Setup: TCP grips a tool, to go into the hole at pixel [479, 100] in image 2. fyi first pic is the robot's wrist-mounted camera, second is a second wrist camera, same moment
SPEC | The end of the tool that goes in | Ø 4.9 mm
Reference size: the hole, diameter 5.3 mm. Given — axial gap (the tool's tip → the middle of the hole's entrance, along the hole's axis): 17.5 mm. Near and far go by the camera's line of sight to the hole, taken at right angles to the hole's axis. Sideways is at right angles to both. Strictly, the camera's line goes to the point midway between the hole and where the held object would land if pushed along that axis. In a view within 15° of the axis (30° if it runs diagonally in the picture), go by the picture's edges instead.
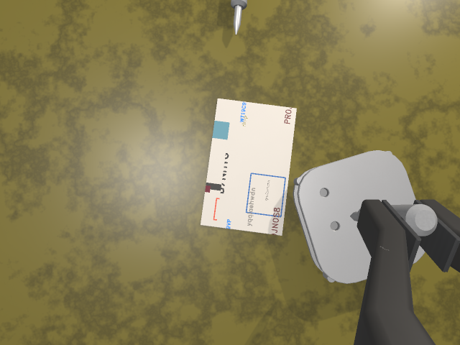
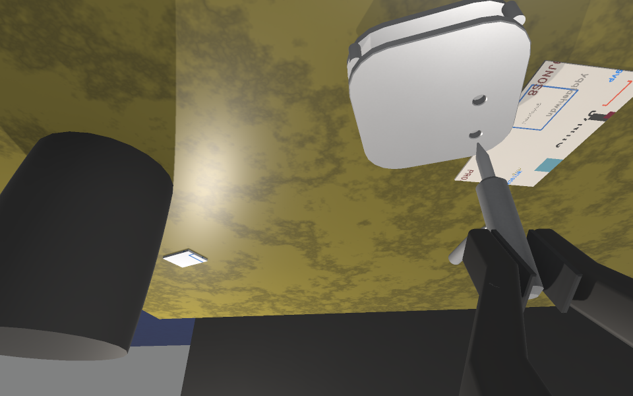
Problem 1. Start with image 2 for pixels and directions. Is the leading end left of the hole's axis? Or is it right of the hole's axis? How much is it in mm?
Left, 6 mm
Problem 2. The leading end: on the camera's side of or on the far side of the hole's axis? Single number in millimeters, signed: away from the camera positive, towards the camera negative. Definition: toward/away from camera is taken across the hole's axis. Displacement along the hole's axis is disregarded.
5
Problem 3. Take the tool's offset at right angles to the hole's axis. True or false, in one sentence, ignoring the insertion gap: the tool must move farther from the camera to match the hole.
False, it must not move farther from the camera.
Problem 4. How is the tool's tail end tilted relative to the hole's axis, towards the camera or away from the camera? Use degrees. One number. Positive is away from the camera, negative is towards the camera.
2
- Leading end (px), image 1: (350, 216)
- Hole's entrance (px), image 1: (335, 226)
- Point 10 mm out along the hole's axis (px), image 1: (341, 228)
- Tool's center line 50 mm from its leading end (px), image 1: (403, 219)
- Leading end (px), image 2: (477, 143)
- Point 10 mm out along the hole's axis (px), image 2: (486, 117)
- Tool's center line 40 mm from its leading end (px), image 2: (505, 231)
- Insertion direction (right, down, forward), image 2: [0.00, -0.83, 0.56]
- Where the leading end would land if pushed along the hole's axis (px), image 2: (467, 113)
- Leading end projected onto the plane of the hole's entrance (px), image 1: (339, 214)
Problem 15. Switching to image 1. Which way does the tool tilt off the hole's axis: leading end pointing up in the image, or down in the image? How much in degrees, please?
Down, 3°
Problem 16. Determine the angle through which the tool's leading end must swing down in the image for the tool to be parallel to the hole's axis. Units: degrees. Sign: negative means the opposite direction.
-3
